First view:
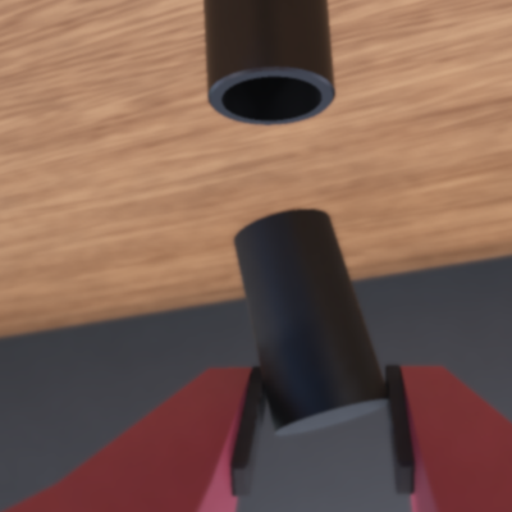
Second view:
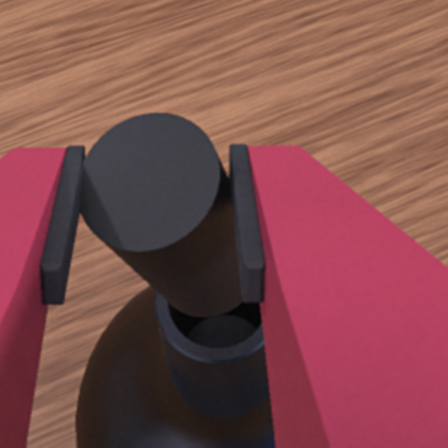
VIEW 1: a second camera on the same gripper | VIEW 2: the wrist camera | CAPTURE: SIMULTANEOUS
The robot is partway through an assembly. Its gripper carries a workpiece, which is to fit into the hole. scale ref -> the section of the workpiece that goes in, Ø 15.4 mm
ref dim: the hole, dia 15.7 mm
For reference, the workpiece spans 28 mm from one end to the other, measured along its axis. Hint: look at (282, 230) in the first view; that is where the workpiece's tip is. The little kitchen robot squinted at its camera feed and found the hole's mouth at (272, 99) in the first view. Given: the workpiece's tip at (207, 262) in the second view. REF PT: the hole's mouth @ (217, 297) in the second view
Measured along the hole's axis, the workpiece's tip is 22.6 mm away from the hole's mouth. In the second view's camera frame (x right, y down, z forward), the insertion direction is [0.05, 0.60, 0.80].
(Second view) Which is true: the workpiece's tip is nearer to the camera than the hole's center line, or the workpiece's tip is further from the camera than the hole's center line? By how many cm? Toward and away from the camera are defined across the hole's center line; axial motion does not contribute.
0.40 cm nearer

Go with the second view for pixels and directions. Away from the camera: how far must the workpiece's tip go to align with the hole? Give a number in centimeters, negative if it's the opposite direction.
+0.40

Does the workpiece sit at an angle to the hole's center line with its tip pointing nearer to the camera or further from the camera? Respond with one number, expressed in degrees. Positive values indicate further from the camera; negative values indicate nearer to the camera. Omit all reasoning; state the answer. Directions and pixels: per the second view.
+3

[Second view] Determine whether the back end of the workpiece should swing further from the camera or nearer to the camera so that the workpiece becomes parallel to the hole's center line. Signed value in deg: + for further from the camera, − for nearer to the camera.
+3

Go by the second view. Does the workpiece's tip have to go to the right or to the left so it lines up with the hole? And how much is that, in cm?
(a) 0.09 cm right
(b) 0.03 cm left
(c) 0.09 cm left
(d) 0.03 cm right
a

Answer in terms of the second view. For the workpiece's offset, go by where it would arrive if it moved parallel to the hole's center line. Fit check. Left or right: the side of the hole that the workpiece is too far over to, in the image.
Left
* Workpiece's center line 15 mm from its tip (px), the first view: (308, 327)
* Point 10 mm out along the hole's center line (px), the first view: (276, 159)
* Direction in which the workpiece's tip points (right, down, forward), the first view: [-0.27, -0.92, 0.28]
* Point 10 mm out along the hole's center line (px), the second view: (215, 271)
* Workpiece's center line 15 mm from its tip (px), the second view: (178, 222)
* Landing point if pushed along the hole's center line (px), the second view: (215, 323)
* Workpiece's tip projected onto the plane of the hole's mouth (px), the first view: (273, 87)

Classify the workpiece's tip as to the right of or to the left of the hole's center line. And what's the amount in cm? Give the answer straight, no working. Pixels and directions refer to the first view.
0.03 cm right
